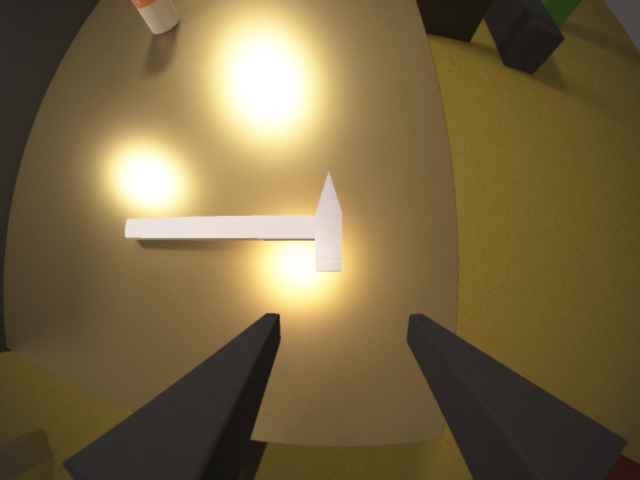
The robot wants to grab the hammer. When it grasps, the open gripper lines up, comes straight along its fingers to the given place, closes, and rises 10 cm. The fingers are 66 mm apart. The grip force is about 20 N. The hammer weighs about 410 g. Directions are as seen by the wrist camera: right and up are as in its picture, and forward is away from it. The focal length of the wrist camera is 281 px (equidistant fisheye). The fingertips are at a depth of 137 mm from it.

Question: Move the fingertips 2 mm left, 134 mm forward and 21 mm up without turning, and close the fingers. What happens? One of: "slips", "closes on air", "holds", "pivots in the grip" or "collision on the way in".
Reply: holds

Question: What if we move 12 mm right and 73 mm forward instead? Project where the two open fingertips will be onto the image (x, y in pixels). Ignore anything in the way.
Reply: (309, 298) and (394, 298)

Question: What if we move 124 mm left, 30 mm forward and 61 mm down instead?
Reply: (134, 375) and (208, 392)

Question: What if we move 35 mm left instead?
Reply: (215, 323) and (340, 330)

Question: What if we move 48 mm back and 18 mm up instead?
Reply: (259, 320) and (451, 319)

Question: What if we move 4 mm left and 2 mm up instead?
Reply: (272, 323) and (400, 324)

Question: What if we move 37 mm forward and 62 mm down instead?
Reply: (290, 393) and (385, 393)

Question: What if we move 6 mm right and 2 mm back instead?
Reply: (291, 328) and (420, 327)

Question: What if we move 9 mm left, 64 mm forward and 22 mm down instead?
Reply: (281, 329) and (369, 330)
